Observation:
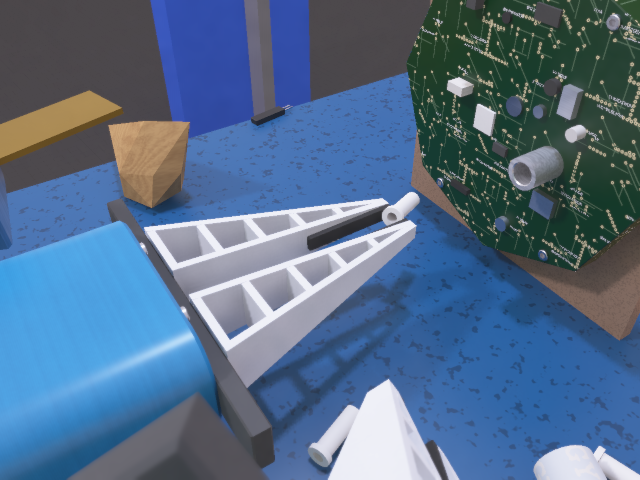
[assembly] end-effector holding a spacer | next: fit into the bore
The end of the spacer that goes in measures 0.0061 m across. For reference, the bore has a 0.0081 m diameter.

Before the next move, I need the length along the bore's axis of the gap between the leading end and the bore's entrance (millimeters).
16.1
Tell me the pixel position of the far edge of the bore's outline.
(513, 177)
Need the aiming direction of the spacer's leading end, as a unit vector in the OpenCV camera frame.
[0.49, -0.39, 0.78]
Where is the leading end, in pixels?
(412, 199)
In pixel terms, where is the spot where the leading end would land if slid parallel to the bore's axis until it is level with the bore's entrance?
(442, 186)
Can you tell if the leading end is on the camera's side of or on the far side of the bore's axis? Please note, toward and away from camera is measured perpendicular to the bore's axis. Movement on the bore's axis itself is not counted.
Far side
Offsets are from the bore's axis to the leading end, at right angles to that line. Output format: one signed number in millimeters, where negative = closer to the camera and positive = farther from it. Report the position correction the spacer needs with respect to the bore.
-43.9
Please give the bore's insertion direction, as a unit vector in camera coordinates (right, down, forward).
[0.84, -0.35, 0.41]
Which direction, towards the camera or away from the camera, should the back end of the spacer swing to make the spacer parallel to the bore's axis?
Away
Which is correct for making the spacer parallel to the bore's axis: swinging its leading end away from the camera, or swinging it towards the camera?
Towards
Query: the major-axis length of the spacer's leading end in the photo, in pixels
15
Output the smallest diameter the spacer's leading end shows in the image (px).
13
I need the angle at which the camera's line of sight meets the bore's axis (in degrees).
46
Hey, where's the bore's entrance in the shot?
(521, 174)
